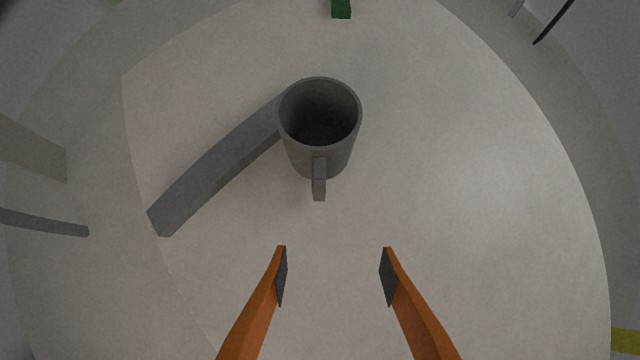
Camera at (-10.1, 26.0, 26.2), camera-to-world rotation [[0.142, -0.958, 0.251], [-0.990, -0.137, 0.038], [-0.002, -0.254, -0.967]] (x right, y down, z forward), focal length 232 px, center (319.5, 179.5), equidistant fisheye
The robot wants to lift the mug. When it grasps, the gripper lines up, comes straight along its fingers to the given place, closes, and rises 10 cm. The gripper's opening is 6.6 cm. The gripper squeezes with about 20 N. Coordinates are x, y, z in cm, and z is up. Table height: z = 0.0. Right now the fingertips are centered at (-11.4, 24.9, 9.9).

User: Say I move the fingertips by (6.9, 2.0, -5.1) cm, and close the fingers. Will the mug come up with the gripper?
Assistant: Yes.

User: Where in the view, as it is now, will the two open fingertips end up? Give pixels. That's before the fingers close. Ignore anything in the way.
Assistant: (285, 178) and (354, 180)

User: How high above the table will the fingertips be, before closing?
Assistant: 4.9 cm

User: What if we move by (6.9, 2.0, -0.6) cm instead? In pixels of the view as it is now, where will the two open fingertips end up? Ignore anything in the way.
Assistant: (277, 163) and (362, 165)

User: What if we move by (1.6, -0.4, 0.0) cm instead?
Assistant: (296, 236) and (388, 237)

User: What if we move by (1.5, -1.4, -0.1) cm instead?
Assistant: (310, 239) and (401, 239)

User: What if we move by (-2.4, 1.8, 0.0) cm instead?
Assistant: (257, 285) and (350, 289)
